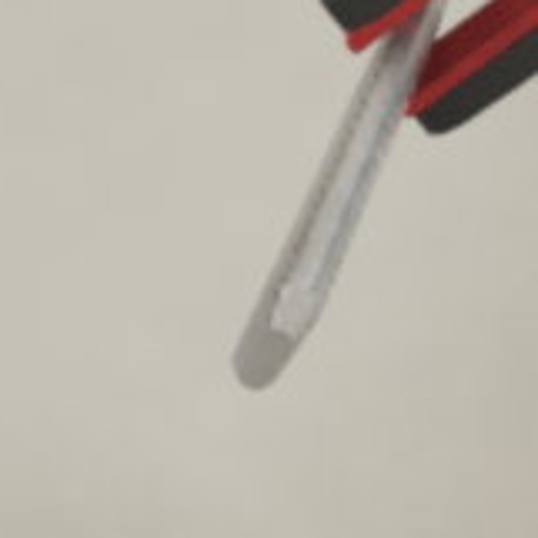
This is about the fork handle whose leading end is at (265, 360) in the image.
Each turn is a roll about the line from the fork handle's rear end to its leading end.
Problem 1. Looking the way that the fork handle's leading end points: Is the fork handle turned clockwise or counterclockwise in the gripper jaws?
clockwise
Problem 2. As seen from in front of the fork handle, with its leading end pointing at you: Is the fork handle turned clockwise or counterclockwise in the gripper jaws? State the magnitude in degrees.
counterclockwise, 24°
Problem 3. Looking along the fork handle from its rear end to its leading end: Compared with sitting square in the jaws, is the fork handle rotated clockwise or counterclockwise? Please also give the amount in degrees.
clockwise, 24°
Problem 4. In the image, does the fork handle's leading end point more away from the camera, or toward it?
toward
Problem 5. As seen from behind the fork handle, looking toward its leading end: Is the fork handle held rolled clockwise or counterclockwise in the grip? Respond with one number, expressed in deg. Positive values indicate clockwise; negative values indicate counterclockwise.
+24
